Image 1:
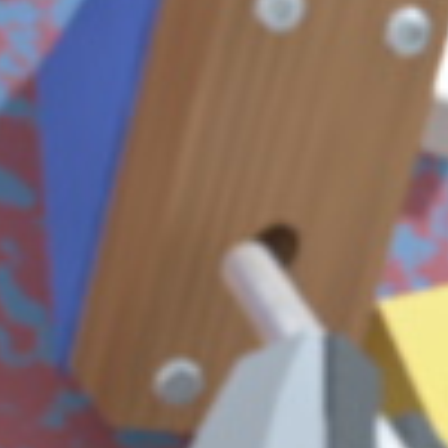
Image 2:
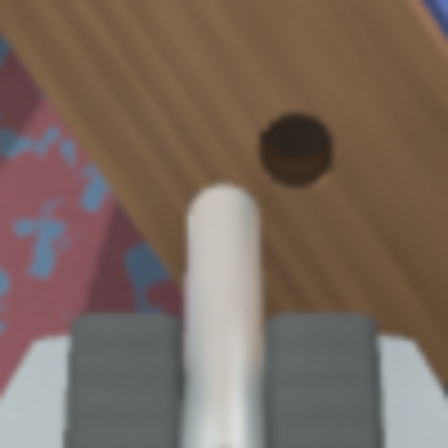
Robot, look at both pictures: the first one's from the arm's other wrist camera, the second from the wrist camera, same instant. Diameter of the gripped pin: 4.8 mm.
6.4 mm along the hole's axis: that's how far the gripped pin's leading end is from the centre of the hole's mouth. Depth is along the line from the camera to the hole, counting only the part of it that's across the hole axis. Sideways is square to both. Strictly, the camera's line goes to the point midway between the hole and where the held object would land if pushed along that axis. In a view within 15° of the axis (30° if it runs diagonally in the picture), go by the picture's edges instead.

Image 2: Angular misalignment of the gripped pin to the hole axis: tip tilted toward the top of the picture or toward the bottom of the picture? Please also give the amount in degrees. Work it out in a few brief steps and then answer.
Tip at [224, 218]
30 mm back along its center line: [224, 395]
If it were straight, that would be at [207, 339]
The difference has a component of 57.0 px toward the bottom of the picture
At about 16.67 px/mm, that's 57.0 / 16.67 = 3.4 mm
Its rear end leans asin(3.4 / 30) = 7° that way, so its tip points toward the top of the picture
So: up, 7°
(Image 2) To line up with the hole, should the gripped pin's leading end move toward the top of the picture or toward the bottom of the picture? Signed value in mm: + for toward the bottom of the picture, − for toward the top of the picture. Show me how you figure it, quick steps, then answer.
Tip at [224, 218], hole at [296, 152]
Gap along the axis ≈ 6.4 mm
Pushed straight in, it lands at [226, 198]
Its miss has a component of 46.2 px toward the bottom of the picture
Scale that way ≈ 13.83 px/mm
Offset = 46.2 / 13.83 = 3.3 mm
So: -3.3
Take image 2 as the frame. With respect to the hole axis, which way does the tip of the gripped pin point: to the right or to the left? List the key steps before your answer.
Tip at [224, 218]
30 mm back along its center line: [224, 395]
If it were straight, that would be at [207, 339]
The difference has a component of 16.2 px to the right
At about 17.33 px/mm, that's 16.2 / 17.33 = 0.9 mm
Its rear end leans asin(0.9 / 30) = 2° that way, so its tip points to the left
So: left
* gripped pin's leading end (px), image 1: [245, 266]
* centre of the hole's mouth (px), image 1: [276, 250]
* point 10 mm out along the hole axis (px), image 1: [316, 287]
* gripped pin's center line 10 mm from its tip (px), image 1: [279, 317]
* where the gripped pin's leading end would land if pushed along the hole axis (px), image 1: [221, 243]
